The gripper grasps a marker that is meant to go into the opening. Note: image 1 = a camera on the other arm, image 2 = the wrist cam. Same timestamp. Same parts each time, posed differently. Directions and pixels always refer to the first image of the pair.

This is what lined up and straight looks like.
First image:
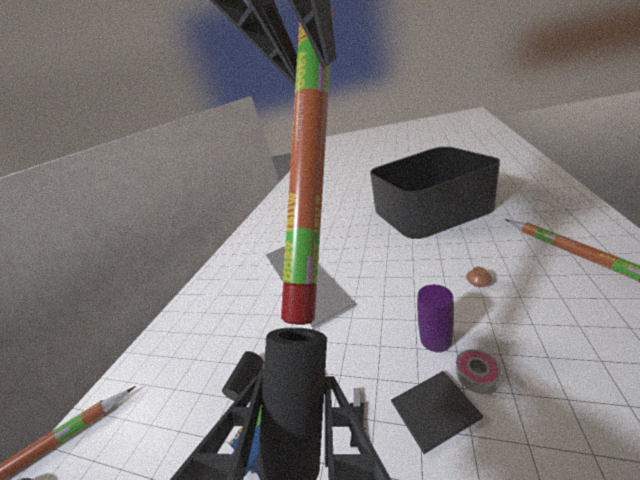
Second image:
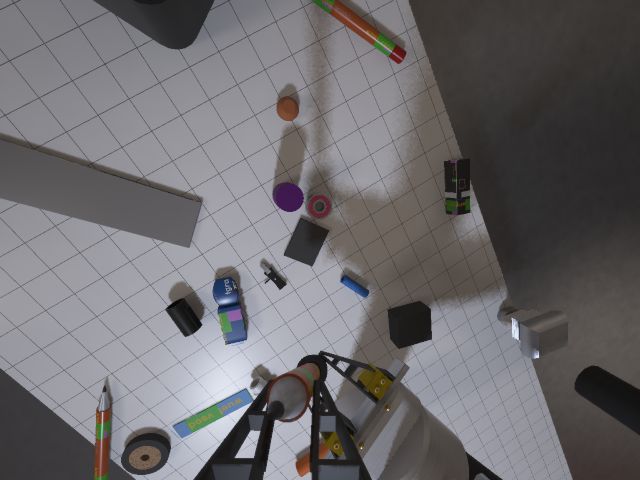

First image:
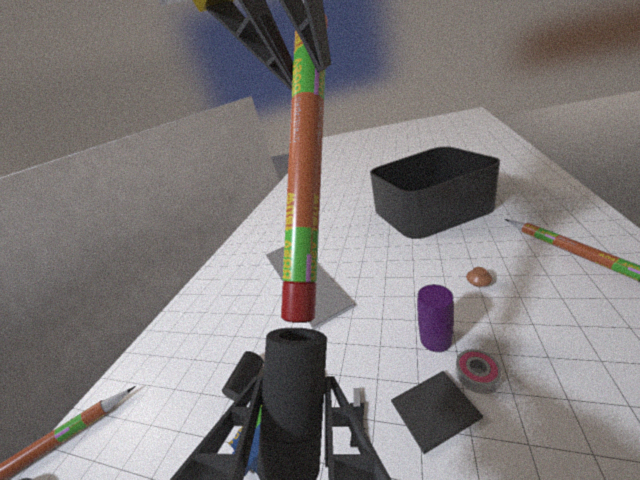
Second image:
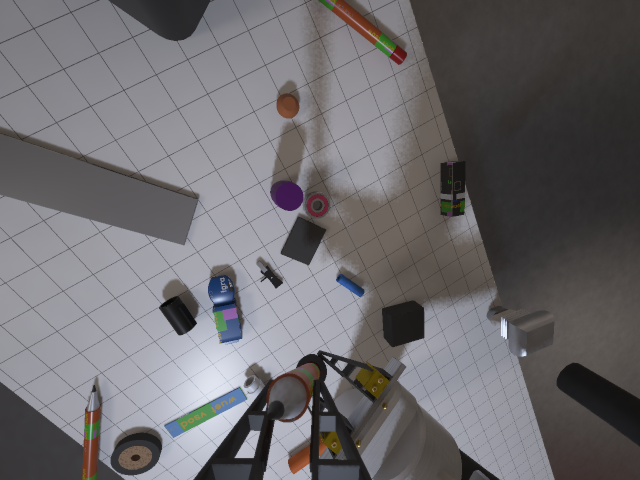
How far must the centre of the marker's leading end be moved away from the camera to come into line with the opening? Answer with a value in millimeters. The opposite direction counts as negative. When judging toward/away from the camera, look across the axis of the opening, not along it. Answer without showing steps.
0.0

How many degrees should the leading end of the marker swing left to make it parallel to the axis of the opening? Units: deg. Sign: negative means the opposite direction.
+1
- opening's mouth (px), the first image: (297, 335)
